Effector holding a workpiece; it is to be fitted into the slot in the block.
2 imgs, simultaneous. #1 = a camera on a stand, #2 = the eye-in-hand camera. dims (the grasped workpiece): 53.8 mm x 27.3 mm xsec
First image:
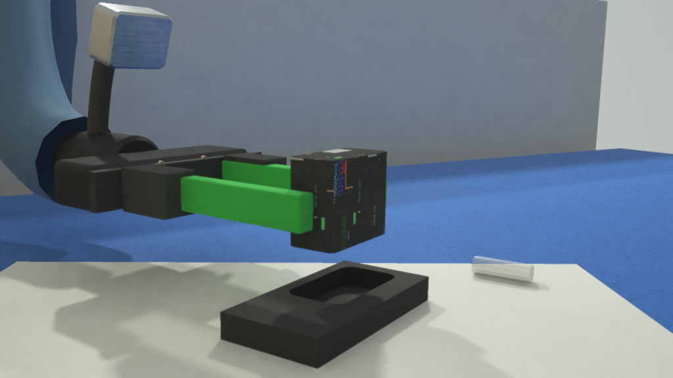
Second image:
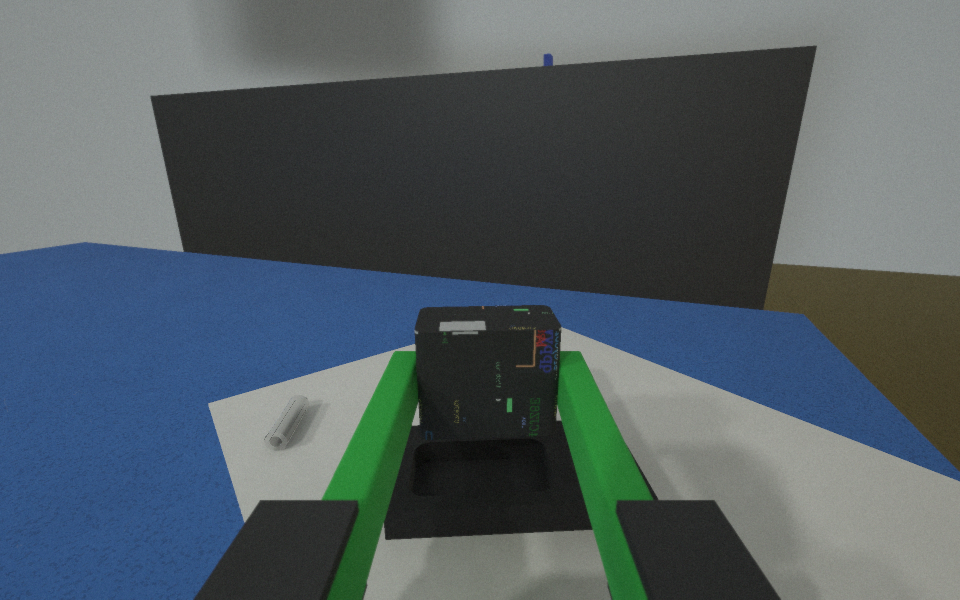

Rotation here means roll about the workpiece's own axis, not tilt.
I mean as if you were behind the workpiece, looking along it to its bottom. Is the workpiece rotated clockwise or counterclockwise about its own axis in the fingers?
Counterclockwise
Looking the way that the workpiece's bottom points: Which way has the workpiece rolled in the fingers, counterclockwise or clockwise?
Counterclockwise
